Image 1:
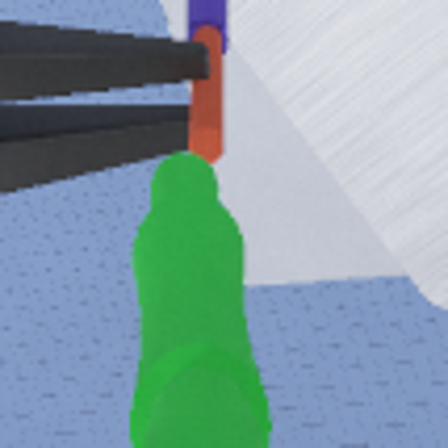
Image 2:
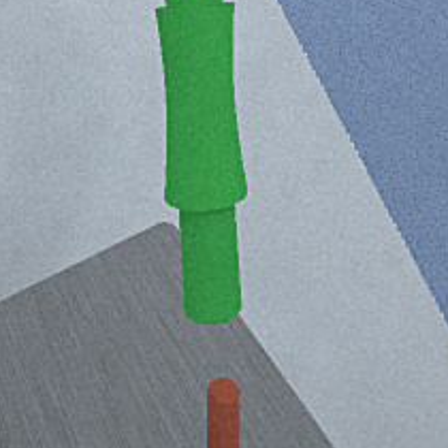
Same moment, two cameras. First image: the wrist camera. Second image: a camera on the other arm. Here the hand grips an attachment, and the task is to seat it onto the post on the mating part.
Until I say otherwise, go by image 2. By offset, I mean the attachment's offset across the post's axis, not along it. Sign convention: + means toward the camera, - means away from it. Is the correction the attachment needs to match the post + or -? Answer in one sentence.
The correction is -.
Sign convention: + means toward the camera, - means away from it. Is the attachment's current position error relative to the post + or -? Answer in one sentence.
The error is +.
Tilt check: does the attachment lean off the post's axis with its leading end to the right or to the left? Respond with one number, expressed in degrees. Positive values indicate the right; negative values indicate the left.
4
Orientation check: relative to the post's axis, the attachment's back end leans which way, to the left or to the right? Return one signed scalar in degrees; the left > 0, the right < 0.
4
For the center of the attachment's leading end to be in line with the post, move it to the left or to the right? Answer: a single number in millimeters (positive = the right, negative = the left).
2
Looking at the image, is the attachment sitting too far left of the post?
Yes
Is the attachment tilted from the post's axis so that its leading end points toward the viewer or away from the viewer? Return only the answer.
toward
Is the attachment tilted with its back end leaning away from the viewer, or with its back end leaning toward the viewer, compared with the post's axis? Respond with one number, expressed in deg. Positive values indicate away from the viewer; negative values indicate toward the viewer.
4
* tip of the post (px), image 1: [206, 146]
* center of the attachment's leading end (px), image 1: [184, 189]
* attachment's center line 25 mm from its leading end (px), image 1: [190, 276]
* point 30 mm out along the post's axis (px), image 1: [206, 258]
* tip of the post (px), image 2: [223, 387]
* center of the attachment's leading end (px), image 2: [213, 308]
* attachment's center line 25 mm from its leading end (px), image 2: [204, 165]
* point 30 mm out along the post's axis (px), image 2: [224, 219]
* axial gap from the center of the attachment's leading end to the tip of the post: 16 mm
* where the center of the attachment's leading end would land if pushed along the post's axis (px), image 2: [212, 400]
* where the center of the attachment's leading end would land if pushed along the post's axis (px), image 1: [186, 136]
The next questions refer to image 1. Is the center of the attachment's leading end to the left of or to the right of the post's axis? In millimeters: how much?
4 mm left
